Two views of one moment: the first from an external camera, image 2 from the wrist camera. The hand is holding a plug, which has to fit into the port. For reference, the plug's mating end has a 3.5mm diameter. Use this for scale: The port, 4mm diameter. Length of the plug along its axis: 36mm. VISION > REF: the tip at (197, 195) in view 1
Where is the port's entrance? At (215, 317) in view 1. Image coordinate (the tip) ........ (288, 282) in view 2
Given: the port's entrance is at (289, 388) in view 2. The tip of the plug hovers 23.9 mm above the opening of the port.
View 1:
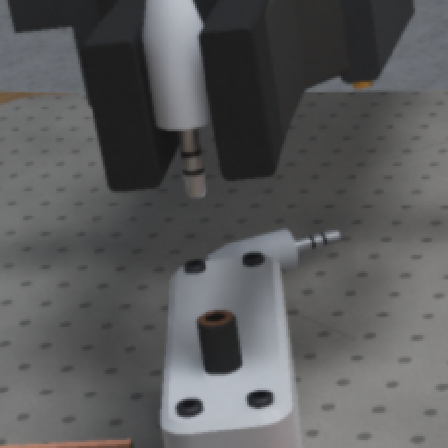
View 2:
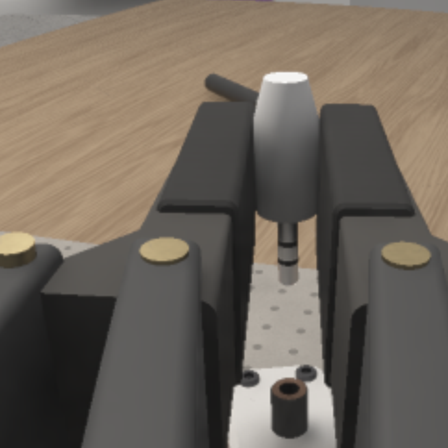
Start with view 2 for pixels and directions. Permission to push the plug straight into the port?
Yes. It's lined up and straight, so push it straight in.
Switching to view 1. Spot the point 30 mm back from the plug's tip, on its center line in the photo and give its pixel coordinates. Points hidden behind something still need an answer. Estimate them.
(172, 29)
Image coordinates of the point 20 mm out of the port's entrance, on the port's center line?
(200, 216)
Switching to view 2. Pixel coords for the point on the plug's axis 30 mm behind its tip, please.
(286, 116)
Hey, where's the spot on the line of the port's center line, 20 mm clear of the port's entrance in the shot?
(288, 300)
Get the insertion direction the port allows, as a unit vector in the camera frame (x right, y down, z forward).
[0.01, 0.93, 0.37]
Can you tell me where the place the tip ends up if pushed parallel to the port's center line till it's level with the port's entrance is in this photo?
(289, 388)
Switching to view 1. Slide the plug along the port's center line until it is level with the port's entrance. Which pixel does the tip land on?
(215, 317)
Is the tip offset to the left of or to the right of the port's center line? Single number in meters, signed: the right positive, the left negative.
0.0000
